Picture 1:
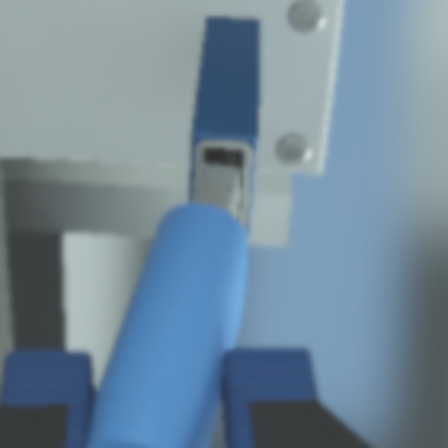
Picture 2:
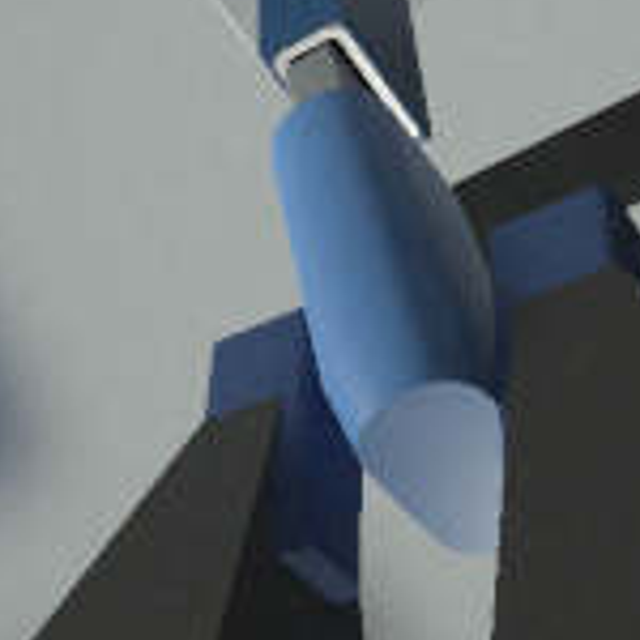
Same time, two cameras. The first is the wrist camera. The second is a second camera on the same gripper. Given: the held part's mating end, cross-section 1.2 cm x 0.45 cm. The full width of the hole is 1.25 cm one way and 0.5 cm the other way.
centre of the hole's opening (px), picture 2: [347, 99]
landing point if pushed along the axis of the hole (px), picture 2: [342, 92]
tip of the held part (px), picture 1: [221, 204]
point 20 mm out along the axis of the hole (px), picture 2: [363, 252]
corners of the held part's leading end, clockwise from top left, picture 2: [282, 70], [327, 40], [401, 139], [358, 166]
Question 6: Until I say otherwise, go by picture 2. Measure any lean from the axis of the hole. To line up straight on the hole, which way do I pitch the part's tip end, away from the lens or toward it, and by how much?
Toward the lens, 4.2°
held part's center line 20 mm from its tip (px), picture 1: [188, 315]
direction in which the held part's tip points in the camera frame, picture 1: [0.23, -0.66, 0.71]
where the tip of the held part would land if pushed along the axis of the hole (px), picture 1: [221, 195]
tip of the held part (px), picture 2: [343, 105]
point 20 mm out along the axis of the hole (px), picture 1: [213, 298]
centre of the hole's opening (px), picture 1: [222, 189]
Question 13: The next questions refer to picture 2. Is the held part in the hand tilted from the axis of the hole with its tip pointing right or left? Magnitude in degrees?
6.5° left
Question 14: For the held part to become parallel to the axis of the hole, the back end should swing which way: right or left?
left
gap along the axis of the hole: 1.9 mm
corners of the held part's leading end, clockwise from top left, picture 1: [204, 162], [241, 167], [237, 244], [202, 239]
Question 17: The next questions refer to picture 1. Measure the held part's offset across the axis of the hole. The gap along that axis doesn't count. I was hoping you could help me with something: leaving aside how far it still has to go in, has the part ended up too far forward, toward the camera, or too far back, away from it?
back
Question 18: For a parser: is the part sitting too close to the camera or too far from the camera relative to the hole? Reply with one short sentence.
It is too far from the camera.
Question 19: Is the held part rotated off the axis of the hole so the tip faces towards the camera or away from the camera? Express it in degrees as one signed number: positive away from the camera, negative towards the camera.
-0.9
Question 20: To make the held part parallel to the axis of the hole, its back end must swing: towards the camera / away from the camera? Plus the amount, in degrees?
0.9° towards
